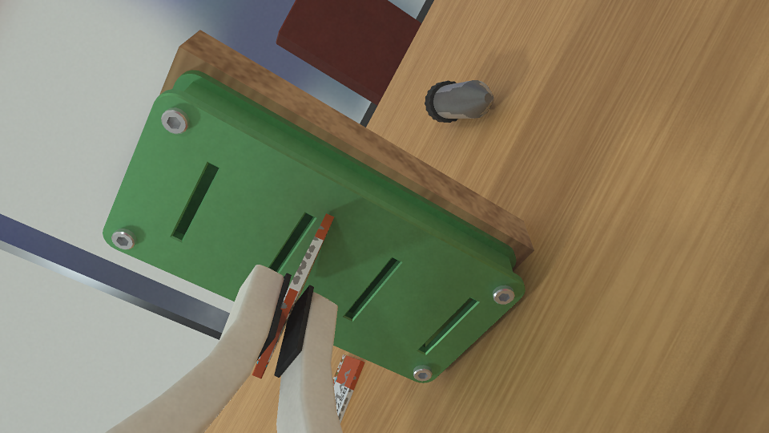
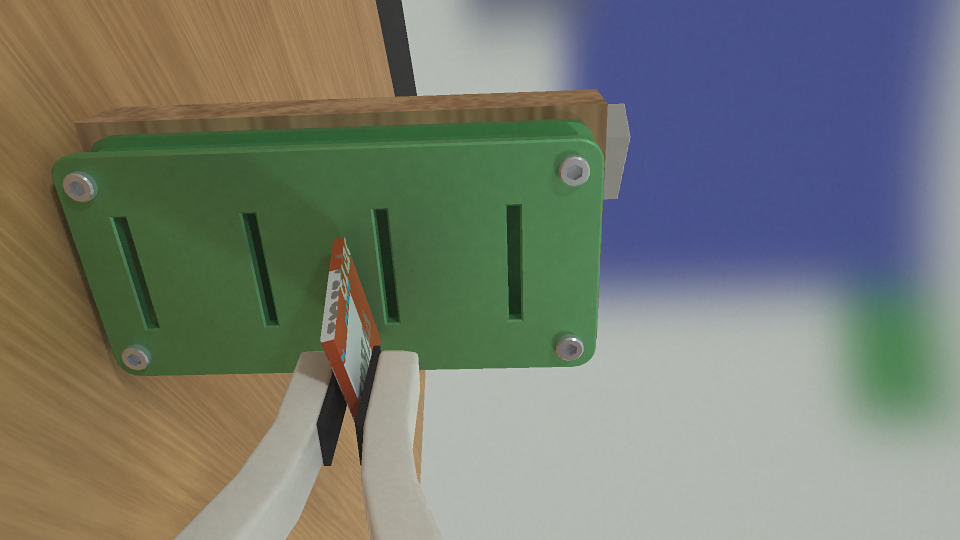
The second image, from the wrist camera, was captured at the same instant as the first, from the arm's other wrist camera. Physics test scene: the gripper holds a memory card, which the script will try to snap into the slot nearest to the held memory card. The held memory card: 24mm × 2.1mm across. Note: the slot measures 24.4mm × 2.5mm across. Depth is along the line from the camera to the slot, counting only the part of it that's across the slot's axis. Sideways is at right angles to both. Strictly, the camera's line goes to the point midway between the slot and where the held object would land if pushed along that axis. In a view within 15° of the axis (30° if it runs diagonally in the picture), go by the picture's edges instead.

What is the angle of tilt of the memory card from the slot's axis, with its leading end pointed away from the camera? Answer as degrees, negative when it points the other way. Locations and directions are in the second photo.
0
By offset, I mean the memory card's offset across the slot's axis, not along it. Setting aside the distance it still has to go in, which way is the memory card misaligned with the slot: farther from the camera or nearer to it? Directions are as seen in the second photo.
Farther
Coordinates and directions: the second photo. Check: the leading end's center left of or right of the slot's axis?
Left
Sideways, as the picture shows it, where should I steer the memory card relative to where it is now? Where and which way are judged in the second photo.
Further right
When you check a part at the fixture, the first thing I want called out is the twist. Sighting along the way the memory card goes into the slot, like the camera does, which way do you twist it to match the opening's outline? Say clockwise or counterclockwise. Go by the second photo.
clockwise
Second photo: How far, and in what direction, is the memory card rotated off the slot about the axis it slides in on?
9 degrees counterclockwise
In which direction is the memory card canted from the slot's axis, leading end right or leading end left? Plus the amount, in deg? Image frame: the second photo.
Left, 10°
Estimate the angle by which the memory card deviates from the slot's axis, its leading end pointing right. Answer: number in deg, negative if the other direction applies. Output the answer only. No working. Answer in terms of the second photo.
-10
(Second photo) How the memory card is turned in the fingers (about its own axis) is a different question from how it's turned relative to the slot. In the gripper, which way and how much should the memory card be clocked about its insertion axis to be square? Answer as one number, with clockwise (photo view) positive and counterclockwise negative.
11°
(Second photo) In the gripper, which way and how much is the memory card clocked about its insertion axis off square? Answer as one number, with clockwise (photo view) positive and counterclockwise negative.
-11°
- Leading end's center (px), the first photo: (313, 254)
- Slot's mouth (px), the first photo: (287, 249)
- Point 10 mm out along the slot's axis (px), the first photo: (280, 275)
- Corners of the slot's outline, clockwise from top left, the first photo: (305, 213), (314, 218), (271, 282), (262, 278)
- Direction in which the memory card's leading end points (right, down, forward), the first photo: [0.11, -0.42, 0.90]
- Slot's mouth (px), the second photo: (386, 269)
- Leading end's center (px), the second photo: (358, 290)
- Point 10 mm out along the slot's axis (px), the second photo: (377, 293)
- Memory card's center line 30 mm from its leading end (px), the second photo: (353, 392)
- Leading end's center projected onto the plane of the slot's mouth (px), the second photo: (359, 286)
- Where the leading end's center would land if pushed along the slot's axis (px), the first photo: (314, 250)
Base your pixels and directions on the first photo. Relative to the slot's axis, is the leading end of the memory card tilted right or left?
Right
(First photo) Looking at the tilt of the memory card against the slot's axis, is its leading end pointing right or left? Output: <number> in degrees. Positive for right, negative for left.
7
